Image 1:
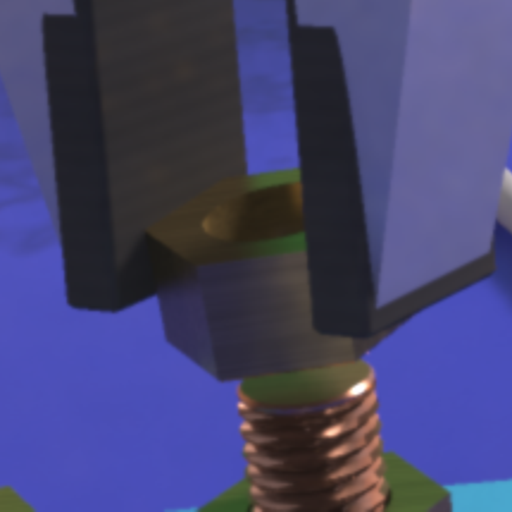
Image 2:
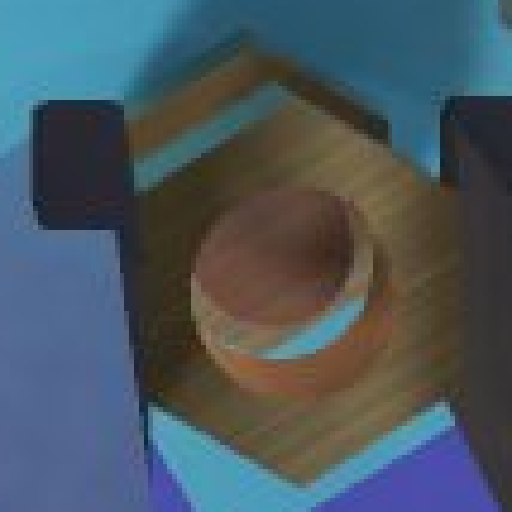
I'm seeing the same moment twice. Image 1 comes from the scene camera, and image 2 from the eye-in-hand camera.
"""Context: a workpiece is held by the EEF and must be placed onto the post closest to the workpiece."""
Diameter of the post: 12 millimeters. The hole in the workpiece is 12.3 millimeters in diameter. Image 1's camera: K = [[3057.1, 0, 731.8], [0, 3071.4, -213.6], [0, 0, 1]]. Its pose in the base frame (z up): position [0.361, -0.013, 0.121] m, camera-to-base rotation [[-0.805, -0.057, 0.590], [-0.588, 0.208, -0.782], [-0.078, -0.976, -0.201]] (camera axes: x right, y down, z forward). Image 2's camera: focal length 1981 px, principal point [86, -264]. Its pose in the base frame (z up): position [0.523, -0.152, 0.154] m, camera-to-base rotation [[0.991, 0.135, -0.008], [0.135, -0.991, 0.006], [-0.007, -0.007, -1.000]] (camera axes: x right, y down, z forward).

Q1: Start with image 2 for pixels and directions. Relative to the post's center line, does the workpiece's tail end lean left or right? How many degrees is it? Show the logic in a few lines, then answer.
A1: Leading end at [276, 259]
10 mm back along its center line: [296, 292]
If it were straight, that would be at [291, 304]
The difference has a component of 4.6 px right
At about 17.27 px/mm, that's 4.6 / 17.27 = 0.3 mm
Its tail end leans asin(0.3 / 10) = 2° that way, so its leading end points left
Answer: Right, 2°
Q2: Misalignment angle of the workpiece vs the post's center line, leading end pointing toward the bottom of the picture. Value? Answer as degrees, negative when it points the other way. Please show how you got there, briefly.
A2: Leading end at [276, 259]
10 mm back along its center line: [296, 292]
If it were straight, that would be at [291, 304]
The difference has a component of 11.8 px toward the top of the picture
At about 17.3 px/mm, that's 11.8 / 17.3 = 0.7 mm
Its tail end leans asin(0.7 / 10) = 4° that way, so its leading end points toward the bottom of the picture
Answer: 4
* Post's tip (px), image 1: [305, 378]
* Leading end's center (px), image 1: [298, 324]
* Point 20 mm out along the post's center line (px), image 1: [279, 149]
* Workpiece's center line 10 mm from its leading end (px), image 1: [278, 213]
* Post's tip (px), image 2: [269, 242]
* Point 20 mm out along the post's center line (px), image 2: [300, 332]
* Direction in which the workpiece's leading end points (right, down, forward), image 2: [-0.02, 0.08, 1.00]
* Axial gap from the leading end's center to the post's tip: 4.7 mm
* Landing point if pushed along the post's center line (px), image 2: [269, 241]
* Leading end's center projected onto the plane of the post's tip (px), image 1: [304, 378]
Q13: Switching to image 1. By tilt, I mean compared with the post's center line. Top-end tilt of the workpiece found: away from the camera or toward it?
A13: The top end is tilted 2° toward the camera.
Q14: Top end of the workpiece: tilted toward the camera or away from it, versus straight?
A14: Toward
